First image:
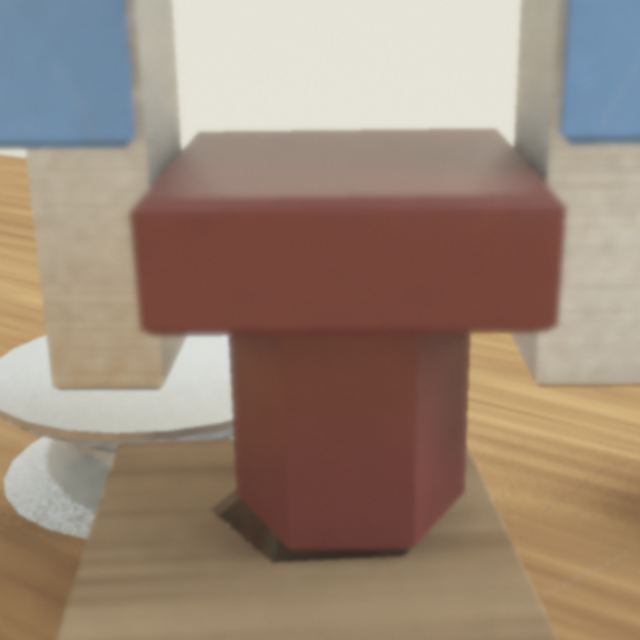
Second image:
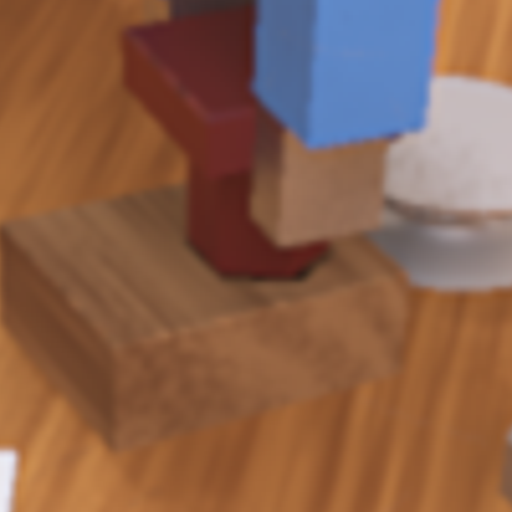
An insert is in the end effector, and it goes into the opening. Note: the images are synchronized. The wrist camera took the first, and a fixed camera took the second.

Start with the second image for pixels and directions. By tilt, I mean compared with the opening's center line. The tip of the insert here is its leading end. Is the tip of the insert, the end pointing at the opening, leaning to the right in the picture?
Yes

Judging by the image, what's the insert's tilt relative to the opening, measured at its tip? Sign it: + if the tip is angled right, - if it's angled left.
2°

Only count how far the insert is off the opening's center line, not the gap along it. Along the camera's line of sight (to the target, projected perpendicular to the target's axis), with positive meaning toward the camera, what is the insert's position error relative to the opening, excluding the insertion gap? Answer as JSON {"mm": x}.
{"mm": 3}

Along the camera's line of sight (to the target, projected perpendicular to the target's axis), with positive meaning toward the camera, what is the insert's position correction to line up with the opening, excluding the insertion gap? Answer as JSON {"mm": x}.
{"mm": -3}

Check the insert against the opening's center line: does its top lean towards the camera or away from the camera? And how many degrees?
1 degree towards

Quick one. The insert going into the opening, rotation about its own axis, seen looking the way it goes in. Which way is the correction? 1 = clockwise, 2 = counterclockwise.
2

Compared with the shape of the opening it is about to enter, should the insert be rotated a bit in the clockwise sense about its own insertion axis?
No
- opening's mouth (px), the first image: (331, 504)
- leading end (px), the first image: (350, 499)
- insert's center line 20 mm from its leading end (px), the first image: (349, 349)
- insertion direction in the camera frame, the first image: [0.01, 0.95, 0.33]
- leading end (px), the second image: (259, 246)
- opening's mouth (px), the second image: (261, 246)
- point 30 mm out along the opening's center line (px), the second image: (268, 111)
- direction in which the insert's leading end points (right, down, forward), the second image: [-0.08, 0.80, 0.59]
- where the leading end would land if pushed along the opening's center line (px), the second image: (258, 253)
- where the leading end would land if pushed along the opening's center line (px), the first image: (350, 511)
